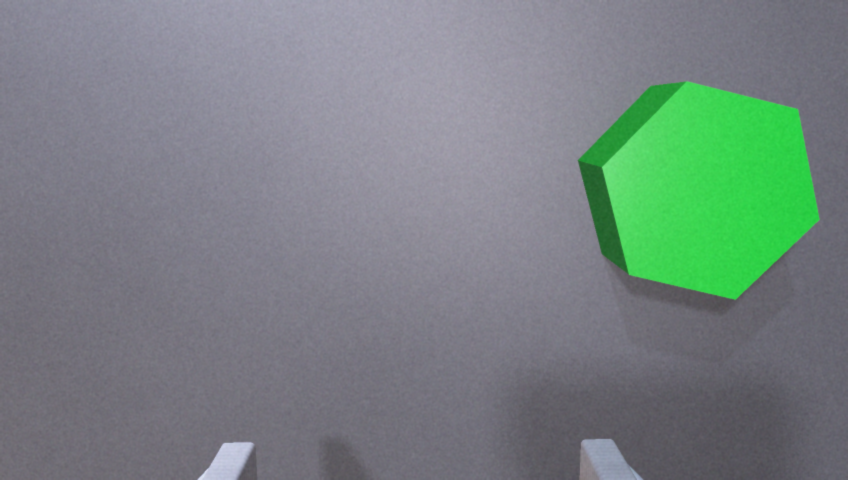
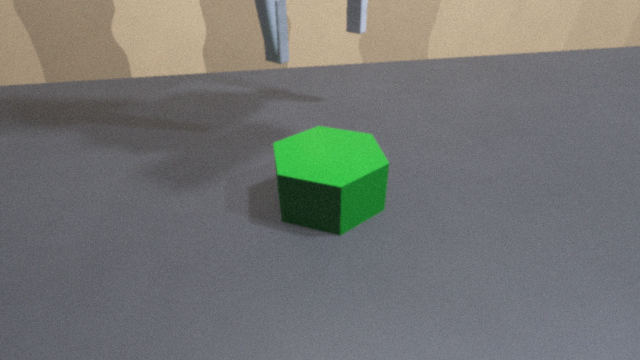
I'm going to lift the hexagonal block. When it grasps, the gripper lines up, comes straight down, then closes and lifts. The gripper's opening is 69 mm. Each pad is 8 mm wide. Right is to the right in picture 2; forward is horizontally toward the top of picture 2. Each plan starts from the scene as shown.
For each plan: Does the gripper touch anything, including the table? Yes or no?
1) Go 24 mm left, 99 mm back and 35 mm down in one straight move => Yes
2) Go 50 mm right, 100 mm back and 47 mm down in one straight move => Yes
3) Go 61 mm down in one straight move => Yes
